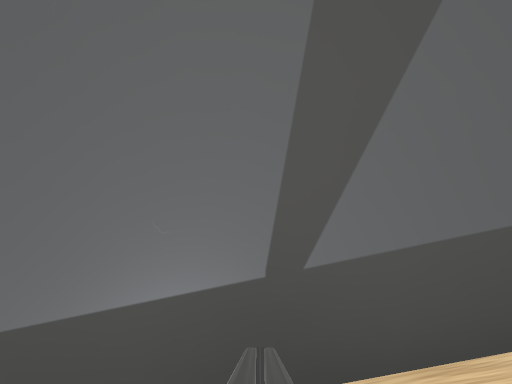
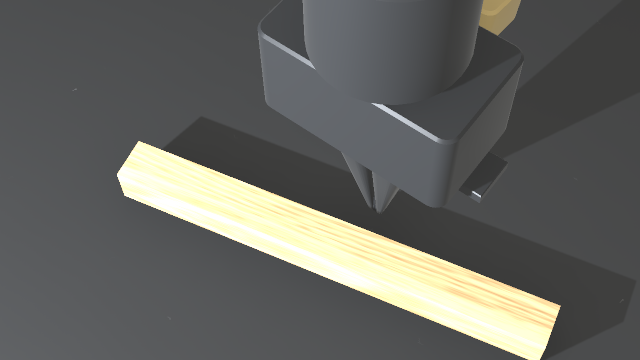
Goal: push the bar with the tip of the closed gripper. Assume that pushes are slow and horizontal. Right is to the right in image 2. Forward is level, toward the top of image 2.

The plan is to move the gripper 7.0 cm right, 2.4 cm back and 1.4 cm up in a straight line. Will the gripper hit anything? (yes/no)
no
